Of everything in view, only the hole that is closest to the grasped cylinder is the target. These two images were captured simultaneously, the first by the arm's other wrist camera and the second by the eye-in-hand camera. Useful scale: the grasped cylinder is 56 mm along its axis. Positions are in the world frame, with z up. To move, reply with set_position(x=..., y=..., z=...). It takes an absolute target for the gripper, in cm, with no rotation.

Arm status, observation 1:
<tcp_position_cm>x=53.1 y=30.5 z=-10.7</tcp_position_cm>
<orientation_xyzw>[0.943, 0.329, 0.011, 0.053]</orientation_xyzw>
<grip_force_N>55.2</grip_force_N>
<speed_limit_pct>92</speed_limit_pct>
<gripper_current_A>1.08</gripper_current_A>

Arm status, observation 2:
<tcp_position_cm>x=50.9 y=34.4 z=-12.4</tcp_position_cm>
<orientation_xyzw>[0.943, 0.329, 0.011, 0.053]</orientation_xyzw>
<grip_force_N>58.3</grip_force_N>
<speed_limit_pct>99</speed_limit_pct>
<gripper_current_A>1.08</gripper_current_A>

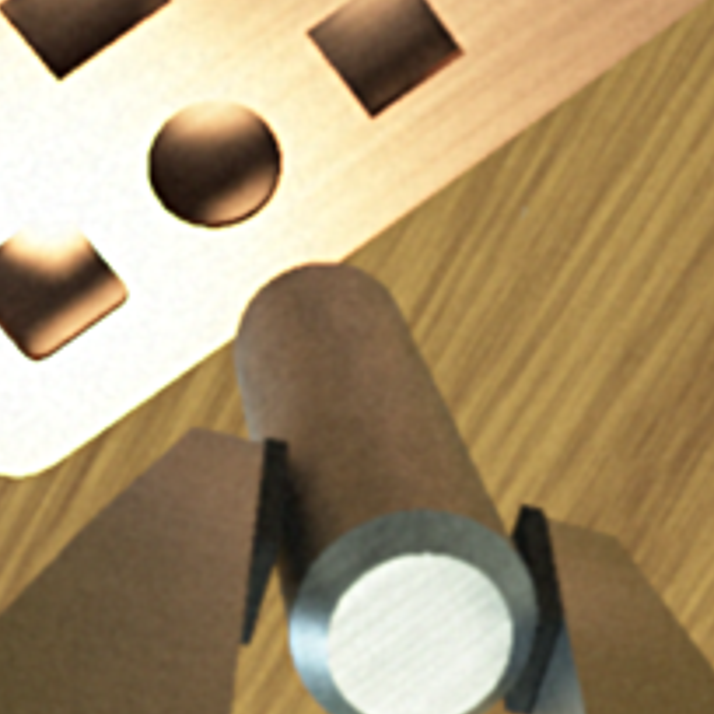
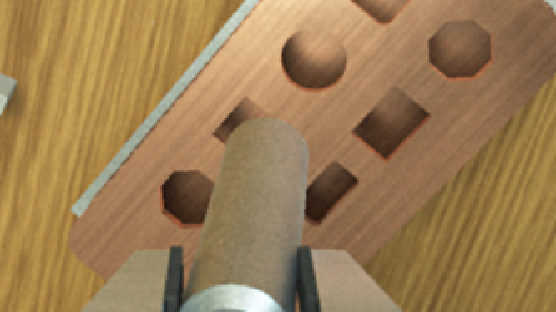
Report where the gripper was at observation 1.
x=53.1 y=30.5 z=-10.7

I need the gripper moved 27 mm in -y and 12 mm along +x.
set_position(x=52.1, y=31.7, z=-12.4)
